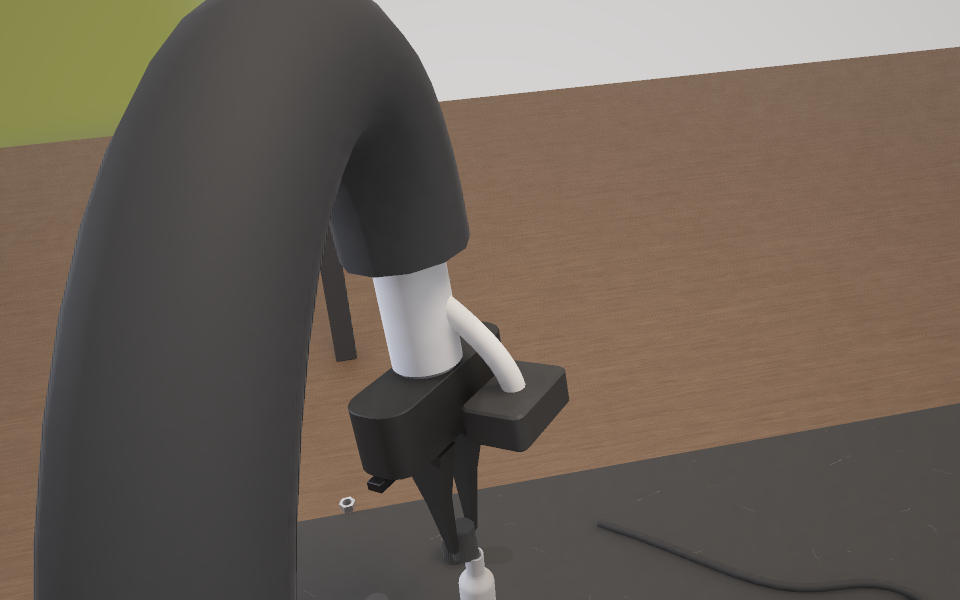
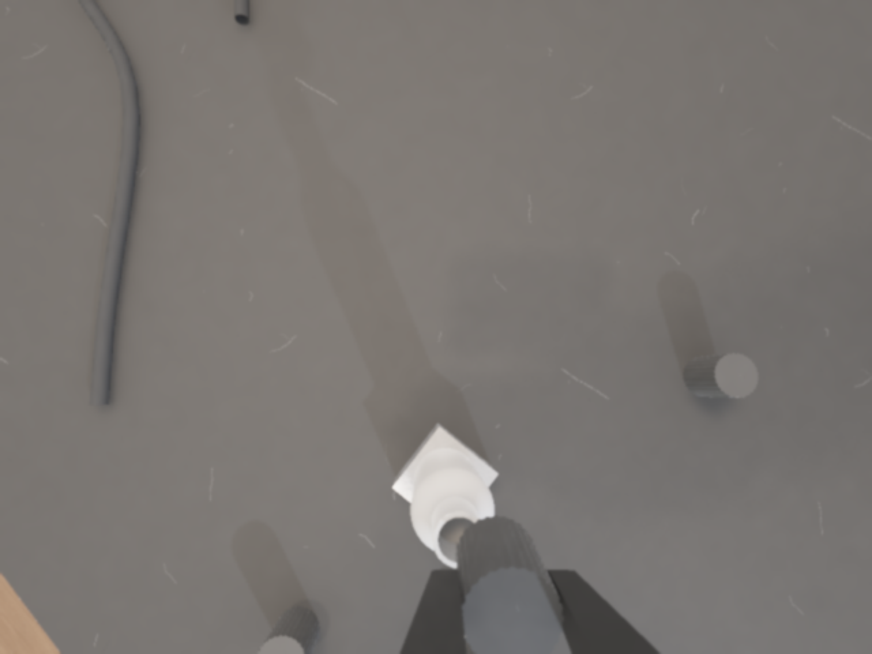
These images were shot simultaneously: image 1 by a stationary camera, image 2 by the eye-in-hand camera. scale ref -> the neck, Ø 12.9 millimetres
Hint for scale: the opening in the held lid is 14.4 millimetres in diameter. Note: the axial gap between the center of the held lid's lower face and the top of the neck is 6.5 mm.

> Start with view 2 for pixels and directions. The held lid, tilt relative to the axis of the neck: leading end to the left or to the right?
Right
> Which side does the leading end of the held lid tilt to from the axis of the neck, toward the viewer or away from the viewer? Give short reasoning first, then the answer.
If it were straight, the held lid would be seen about 21° from end-on
It's seen about 27° from end-on
Its rear end leans 27 - 21 = 6° away from the viewer, so its leading end points toward the viewer
Answer: Toward
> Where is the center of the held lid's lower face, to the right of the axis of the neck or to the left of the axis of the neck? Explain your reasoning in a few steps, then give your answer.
Leading end at [495, 555], neck at [459, 539]
Gap along the axis ≈ 6.5 mm
Pushed straight on, it lands at [491, 545]
Its miss has a component of 28.4 px to the right
Scale that way ≈ 4.19 px/mm
Offset = 28.4 / 4.19 = 6.8 mm
Answer: Right
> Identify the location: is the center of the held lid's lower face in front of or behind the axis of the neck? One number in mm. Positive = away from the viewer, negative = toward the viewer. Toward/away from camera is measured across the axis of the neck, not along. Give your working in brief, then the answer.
View 2: leading end at [495, 555], neck at [459, 539]
View 1: leading end at [465, 553], neck at [474, 553]
Let g be the gap along the axis, d the offset away from view 2's camera, and s the offset to the right in view 2
s ≈ 6.8 mm
In view 2 it looks 5.0 mm out along the axis: 0.31 g + 0.95 d - 0.09 s = 5.0
In view 1 it looks 0.7 mm out along the axis: 0.7 g + 0.2 d - 0.68 s = 0.7
Solving: g = 6.5 mm, d = 3.8 mm
Answer: 3.8
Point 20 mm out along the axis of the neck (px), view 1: [471, 531]
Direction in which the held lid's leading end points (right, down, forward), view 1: [0.15, 0.91, 0.38]
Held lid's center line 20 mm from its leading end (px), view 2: [510, 610]
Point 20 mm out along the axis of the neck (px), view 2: [467, 574]
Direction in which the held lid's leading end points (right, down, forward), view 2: [0.00, 0.01, 1.00]
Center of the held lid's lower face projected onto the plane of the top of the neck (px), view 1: [466, 560]
